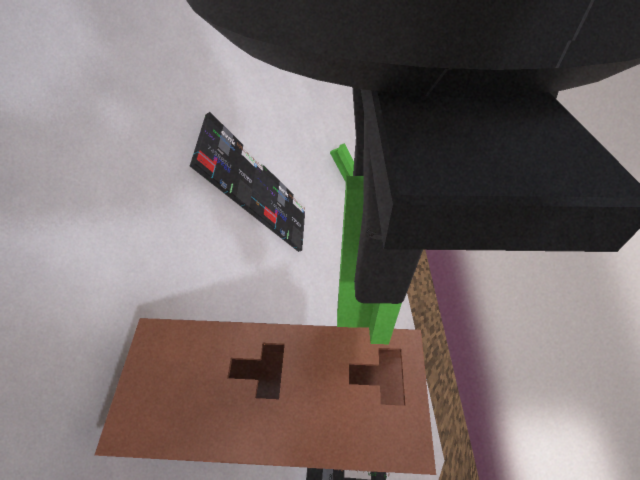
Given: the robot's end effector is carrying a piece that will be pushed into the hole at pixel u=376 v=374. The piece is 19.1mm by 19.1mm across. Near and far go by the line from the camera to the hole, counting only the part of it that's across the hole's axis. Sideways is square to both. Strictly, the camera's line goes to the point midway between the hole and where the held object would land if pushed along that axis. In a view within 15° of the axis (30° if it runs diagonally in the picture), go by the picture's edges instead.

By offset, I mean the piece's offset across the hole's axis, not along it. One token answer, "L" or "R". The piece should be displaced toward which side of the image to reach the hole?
R
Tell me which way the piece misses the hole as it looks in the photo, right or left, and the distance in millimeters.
Left, 13 millimeters
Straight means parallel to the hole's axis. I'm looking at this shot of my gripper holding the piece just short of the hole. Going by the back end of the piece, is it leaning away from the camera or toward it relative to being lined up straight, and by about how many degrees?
Away from the camera, 10.2°
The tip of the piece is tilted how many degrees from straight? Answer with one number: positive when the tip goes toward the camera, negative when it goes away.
+10.2°
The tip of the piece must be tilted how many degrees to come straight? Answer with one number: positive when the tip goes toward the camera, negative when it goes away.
-10.2°
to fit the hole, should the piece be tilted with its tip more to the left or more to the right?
left
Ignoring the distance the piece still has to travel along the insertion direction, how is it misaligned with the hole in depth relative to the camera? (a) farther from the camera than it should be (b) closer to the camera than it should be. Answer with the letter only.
a
